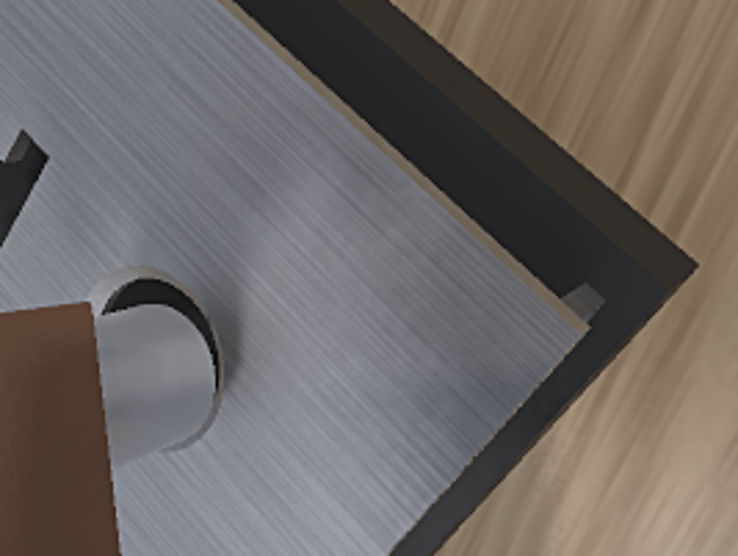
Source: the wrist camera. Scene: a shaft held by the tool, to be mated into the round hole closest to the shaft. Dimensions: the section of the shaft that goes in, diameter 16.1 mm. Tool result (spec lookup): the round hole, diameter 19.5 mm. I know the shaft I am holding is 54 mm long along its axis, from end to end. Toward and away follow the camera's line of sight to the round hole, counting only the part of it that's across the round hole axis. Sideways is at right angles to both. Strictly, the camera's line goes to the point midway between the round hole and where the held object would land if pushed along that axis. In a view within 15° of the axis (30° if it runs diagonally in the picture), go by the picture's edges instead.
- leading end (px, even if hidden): [169, 369]
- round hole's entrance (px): [147, 359]
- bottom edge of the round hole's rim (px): [176, 435]
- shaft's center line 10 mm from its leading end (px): [111, 389]
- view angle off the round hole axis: 44°
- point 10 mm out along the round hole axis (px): [89, 381]
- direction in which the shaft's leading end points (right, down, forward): [0.50, -0.07, 0.86]
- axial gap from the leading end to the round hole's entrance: 3.1 mm
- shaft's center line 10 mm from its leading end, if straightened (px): [110, 393]
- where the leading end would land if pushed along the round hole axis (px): [186, 362]
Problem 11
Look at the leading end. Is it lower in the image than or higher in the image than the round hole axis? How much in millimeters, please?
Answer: lower, 2.1 mm
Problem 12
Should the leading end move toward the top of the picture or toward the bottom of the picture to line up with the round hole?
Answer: up
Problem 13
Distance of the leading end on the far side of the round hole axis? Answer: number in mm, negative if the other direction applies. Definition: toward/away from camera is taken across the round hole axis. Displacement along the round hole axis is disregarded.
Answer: -5.6
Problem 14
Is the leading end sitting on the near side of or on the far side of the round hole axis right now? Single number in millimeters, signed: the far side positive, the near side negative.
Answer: -5.6
